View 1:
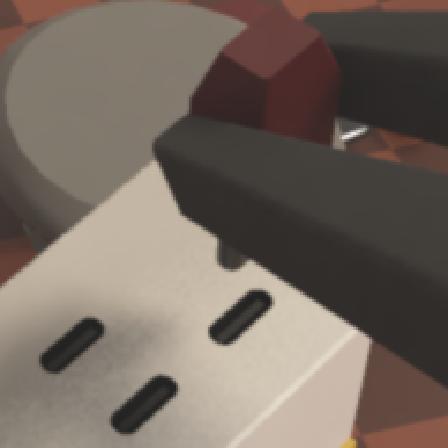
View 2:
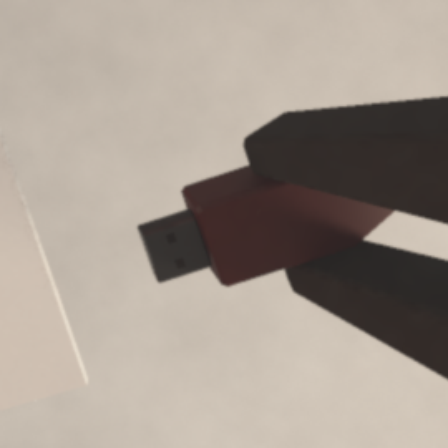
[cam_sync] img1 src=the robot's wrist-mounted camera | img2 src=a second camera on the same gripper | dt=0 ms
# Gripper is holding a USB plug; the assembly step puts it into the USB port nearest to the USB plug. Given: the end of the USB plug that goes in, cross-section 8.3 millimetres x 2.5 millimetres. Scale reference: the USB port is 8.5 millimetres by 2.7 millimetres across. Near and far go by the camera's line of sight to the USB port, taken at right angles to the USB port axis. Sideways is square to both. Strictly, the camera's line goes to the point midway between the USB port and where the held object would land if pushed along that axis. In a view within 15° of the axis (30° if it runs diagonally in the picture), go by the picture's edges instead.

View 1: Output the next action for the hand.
It's lined up and straight, so push it straight in.
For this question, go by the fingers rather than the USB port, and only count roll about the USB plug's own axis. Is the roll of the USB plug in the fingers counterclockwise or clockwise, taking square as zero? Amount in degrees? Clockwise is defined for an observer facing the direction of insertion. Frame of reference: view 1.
0°
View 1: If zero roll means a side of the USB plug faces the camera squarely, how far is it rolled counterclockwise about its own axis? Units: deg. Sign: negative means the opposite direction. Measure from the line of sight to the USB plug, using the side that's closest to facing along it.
-33
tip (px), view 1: [249, 243]
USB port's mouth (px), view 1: [241, 316]
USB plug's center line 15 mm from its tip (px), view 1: [259, 147]
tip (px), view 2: [147, 254]
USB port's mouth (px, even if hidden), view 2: [53, 283]
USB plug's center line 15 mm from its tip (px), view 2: [263, 216]
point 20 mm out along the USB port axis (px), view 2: [206, 236]
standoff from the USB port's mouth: 12 mm
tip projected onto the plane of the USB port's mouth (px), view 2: [53, 283]
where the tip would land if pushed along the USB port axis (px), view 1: [240, 316]
